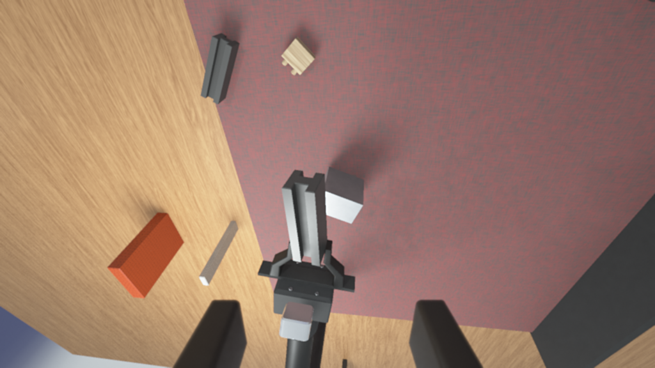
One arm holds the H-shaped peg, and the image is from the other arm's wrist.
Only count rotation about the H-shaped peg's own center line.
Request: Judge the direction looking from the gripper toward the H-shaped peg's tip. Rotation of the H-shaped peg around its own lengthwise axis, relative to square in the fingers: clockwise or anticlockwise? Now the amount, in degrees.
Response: anticlockwise, 9°

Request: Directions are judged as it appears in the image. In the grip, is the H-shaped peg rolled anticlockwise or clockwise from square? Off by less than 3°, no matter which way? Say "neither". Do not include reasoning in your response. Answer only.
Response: clockwise

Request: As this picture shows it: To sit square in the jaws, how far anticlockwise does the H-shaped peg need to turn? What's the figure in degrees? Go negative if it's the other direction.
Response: 9
